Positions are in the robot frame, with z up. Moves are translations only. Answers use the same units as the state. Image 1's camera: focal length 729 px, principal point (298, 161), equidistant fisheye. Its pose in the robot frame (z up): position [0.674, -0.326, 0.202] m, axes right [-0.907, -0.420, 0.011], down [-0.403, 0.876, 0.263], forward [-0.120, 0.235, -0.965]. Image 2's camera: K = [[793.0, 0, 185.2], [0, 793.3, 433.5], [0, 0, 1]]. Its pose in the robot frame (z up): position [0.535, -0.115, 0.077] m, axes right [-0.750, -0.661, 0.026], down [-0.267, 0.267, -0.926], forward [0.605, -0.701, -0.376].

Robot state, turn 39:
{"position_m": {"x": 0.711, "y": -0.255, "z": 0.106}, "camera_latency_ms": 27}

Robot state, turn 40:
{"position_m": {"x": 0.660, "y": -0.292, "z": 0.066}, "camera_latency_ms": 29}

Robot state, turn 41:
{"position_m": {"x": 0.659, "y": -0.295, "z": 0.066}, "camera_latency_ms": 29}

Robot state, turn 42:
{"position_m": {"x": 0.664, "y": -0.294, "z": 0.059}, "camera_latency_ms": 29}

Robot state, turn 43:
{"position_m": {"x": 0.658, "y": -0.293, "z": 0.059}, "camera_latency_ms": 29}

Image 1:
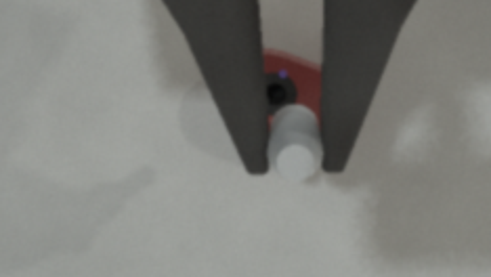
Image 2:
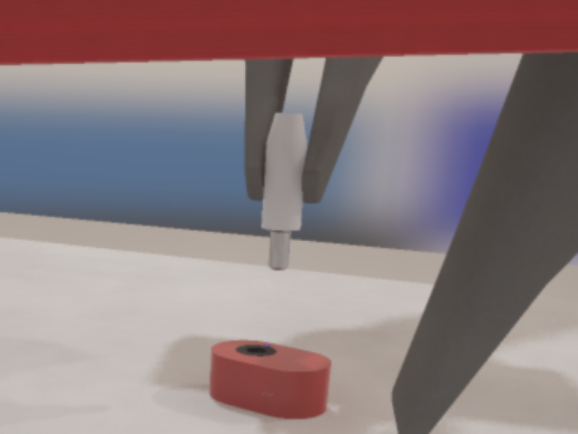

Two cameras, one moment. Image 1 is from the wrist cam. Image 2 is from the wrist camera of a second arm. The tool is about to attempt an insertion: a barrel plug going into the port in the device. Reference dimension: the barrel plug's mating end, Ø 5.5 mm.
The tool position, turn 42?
{"x": 0.664, "y": -0.294, "z": 0.059}
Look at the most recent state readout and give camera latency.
29 ms
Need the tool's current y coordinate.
-0.293 m
